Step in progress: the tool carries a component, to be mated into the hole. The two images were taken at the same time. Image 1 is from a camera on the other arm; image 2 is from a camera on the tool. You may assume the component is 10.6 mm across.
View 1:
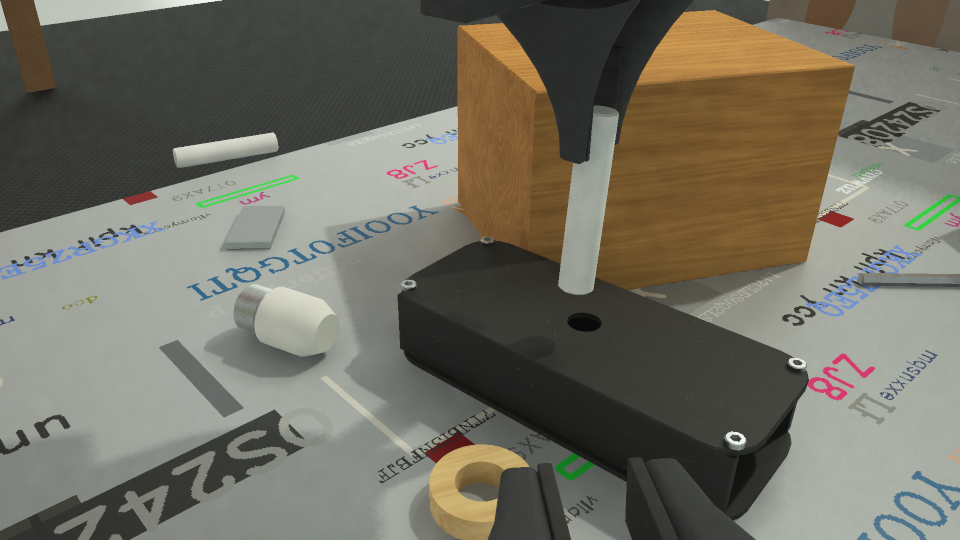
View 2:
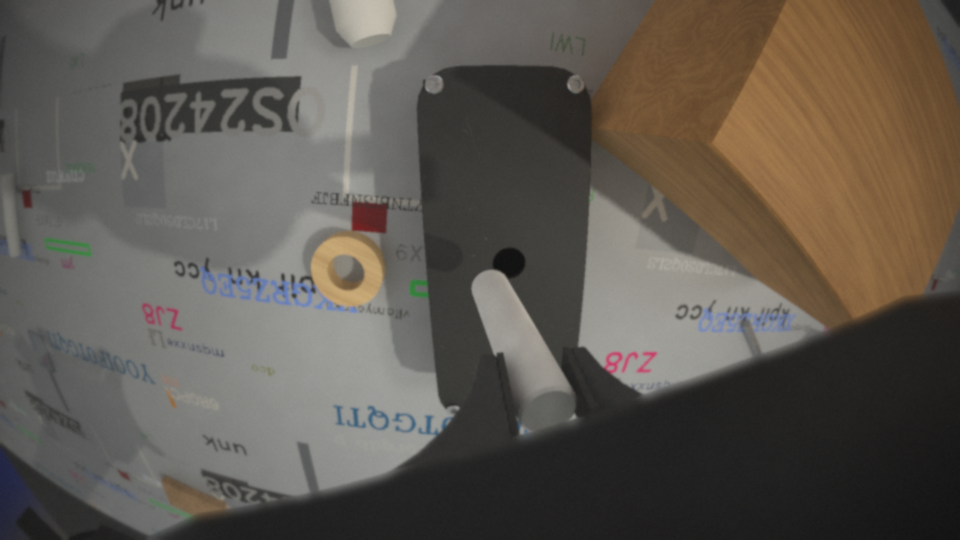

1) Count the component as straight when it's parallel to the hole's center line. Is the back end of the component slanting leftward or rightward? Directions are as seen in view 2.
It slants rightward.
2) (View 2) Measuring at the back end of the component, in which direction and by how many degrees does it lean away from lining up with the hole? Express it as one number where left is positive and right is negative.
-6°
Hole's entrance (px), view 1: (584, 322)
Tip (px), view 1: (575, 287)
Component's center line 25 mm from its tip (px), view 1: (586, 209)
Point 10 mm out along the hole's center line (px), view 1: (586, 295)
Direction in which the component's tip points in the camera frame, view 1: [-0.07, 0.90, 0.43]
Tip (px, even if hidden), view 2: (489, 286)
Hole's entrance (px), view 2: (509, 263)
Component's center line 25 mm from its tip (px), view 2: (510, 329)
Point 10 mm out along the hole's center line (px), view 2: (513, 275)
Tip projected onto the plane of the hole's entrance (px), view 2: (485, 265)
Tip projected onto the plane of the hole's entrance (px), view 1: (571, 333)
